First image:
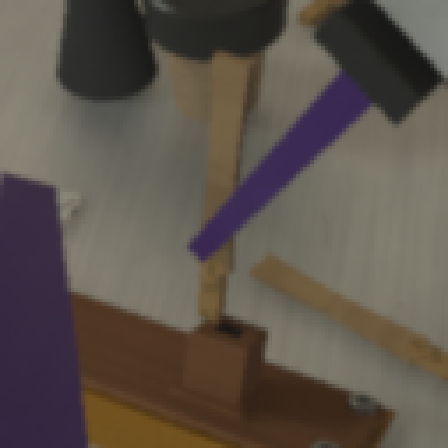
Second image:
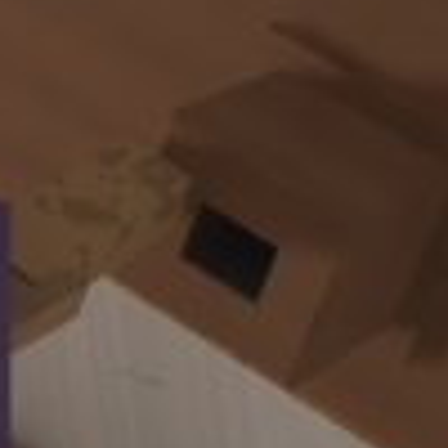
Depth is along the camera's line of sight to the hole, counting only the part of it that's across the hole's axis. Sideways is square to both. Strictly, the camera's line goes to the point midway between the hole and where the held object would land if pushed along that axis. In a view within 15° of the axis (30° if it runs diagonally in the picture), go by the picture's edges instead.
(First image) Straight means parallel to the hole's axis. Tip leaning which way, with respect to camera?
Away from the camera.
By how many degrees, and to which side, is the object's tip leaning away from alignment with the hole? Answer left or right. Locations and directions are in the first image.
2 degrees, right
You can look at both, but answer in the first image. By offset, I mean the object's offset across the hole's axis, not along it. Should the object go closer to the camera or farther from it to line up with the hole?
Closer
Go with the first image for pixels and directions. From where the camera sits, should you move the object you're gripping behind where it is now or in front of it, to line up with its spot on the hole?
In front
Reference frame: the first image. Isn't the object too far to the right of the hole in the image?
No
